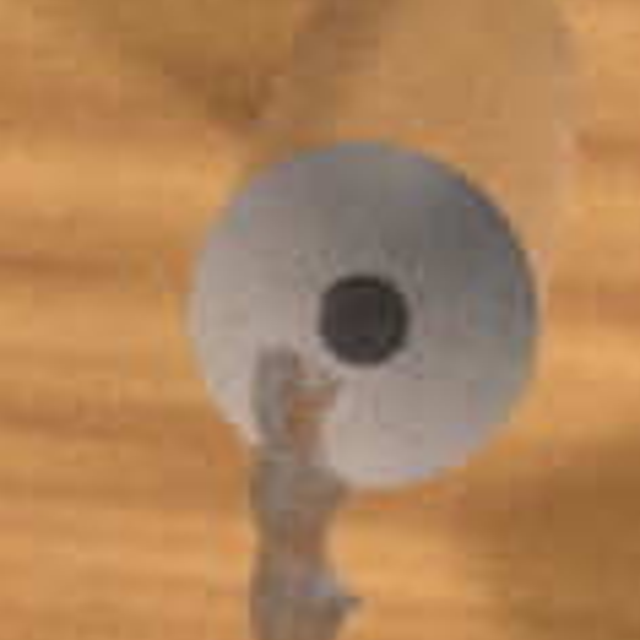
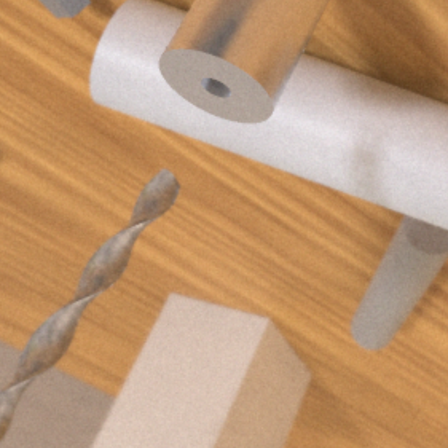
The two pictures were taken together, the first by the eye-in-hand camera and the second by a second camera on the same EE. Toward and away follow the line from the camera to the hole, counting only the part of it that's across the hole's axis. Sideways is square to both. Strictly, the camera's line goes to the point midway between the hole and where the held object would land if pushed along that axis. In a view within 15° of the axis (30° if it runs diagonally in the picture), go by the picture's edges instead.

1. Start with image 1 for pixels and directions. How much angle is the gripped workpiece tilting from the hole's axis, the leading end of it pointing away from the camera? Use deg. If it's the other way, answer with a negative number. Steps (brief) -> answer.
Leading end at (300, 378)
20 mm back along its center line: (304, 544)
If it were straight, that would be at (243, 543)
The difference has a component of 18.0 px toward the camera
At about 21.67 px/mm, that's 18.0 / 21.67 = 0.8 mm
Its tail end leans asin(0.8 / 20) = 2° that way, so its leading end points away from the camera
Final answer: 2
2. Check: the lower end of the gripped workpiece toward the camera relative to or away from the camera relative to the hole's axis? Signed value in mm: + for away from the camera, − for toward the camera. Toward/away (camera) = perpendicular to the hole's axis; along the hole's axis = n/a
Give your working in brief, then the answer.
Image 1: leading end at (300, 378), hole at (363, 320)
Image 2: leading end at (171, 178), hole at (215, 87)
Let g be the gap along the axis, d the offset away from image 1's camera, and s the offset to the right in image 1
s ≈ -2.1 mm
In image 1 it looks 3.4 mm out along the axis: 0.34 g + 0.94 d + 0.02 s = 3.4
In image 2 it looks 14.3 mm out along the axis: 0.9 g - 0.36 d - 0.25 s = 14.3
Solving: g = 14.7 mm, d = -1.6 mm
Final answer: -1.6
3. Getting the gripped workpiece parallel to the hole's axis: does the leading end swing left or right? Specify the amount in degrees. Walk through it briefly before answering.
Leading end at (300, 378)
20 mm back along its center line: (304, 544)
If it were straight, that would be at (243, 543)
The difference has a component of 58.2 px right
At about 23.34 px/mm, that's 58.2 / 23.34 = 2.5 mm
Its tail end leans asin(2.5 / 20) = 7° that way, so its leading end points left
Final answer: right, 7 deg
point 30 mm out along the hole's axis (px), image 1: (290, 551)
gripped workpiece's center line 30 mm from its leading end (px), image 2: (32, 365)
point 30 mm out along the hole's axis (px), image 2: (115, 268)
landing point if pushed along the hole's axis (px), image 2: (216, 96)
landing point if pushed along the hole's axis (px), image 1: (335, 276)
